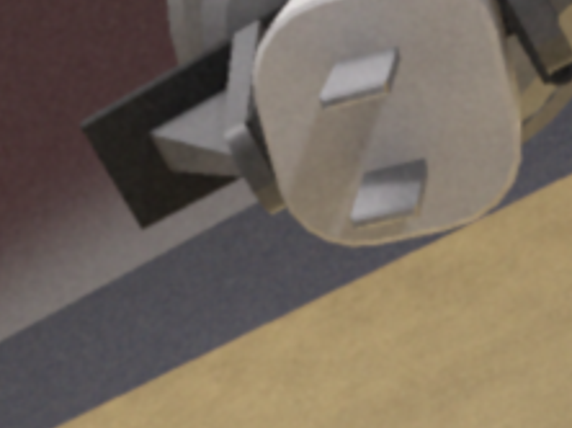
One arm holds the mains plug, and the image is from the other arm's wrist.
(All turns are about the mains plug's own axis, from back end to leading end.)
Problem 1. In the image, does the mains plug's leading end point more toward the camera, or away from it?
toward

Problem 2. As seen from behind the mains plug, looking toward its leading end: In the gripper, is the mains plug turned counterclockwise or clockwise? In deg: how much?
counterclockwise, 14°

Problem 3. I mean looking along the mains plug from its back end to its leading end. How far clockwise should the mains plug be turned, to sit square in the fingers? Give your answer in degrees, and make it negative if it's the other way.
14
